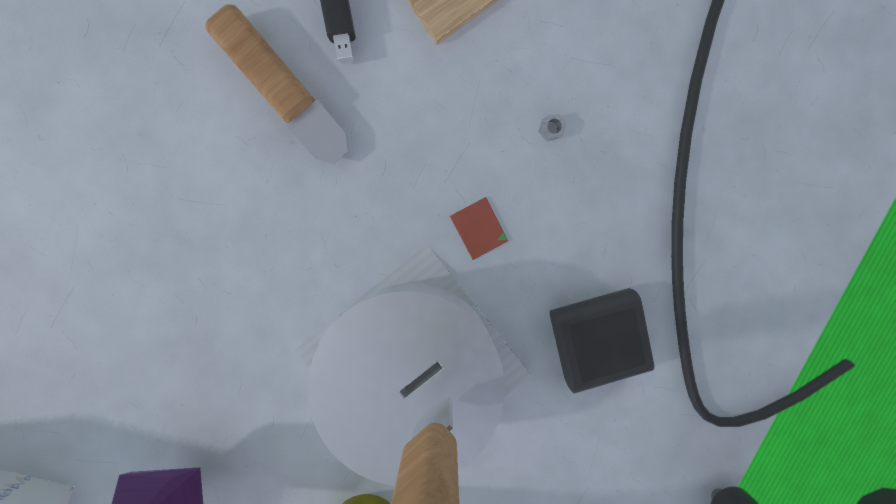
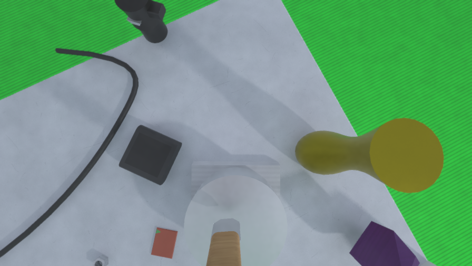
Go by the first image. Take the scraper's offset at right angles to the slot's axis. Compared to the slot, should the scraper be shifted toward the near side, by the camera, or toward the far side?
Toward the near side, 7.9 mm.
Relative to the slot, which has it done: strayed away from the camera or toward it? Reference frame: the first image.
away
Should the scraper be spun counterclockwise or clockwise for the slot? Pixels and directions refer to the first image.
Clockwise
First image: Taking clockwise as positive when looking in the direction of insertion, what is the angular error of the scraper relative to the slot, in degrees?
-4°
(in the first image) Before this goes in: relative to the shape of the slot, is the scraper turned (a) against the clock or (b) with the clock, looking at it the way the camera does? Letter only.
a
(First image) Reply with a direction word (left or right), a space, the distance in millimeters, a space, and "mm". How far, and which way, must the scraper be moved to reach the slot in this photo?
left 7.3 mm
